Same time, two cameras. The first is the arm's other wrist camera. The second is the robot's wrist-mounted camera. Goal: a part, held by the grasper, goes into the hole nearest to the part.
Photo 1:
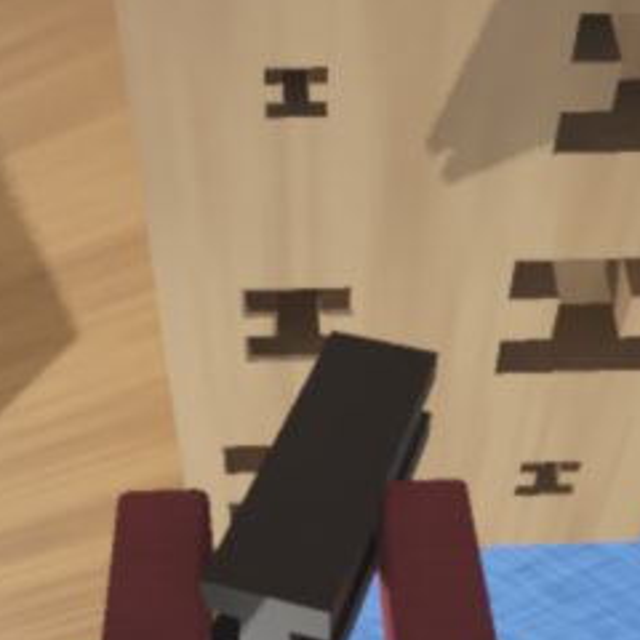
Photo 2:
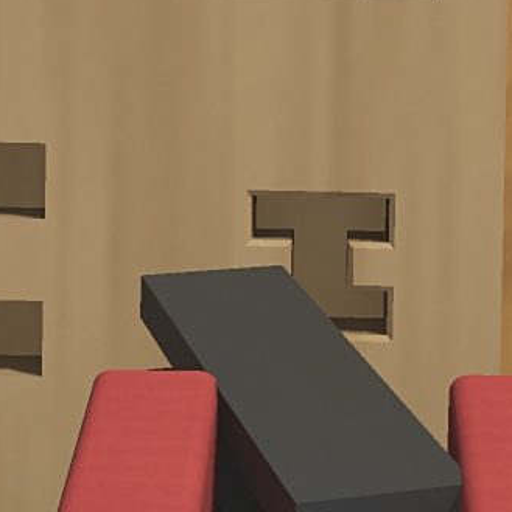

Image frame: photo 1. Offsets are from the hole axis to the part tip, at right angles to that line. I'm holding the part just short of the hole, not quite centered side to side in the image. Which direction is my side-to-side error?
Rightward.
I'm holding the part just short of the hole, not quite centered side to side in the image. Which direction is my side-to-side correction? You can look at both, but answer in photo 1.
Leftward.
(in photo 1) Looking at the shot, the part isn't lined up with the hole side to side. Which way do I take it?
Left
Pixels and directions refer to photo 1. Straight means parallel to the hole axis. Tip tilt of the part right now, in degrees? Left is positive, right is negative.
-19°
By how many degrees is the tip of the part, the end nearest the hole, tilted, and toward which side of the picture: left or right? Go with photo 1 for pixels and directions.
19° to the right
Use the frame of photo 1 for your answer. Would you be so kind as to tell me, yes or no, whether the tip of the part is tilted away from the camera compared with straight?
Yes
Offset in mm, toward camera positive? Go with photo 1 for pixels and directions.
4.5 mm
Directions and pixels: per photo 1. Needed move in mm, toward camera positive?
-4.5 mm
